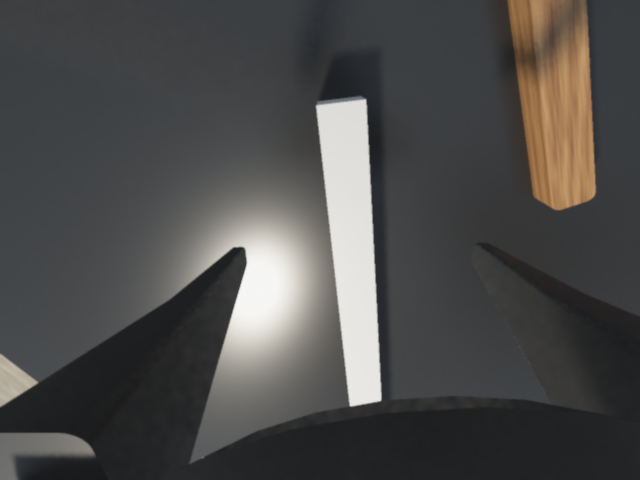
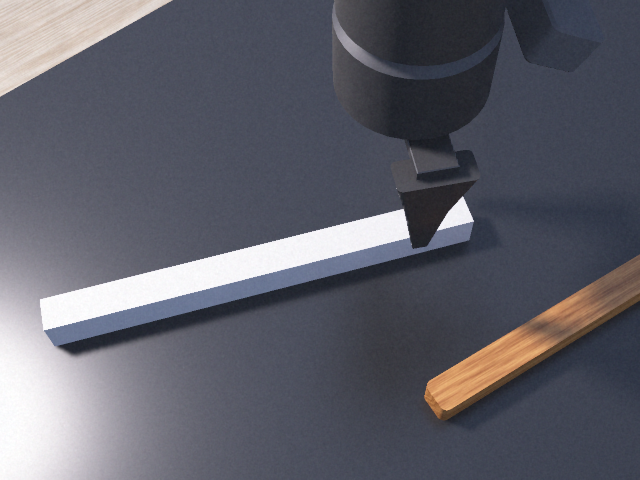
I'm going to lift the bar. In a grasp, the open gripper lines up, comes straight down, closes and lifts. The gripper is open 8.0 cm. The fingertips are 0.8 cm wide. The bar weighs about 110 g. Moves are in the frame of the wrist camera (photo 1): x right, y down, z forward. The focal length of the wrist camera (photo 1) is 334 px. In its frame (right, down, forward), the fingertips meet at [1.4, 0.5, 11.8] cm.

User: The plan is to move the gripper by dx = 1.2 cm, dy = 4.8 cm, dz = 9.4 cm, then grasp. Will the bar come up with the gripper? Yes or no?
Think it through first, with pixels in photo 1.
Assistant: Open fingertips: [296, 323] and [423, 321]
Their height above the table: 0.6 cm
Way in: clear.
The fingers overlap it by 1.6 cm from their tips.
Width at the pads: 2.1 cm
Once gripped, the pads press on it about 5° from head-on.
Weight: about 110 g
Center of mass: [358, 328], 0.1 cm horizontally from the middle of where it's gripped
The pads can hold that.
Answer: Yes

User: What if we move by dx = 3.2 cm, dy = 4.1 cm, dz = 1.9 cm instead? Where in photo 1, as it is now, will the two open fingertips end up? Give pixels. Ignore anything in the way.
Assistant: [333, 353] and [529, 351]

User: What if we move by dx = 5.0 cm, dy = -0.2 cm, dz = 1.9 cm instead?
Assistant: [378, 248] and [575, 245]
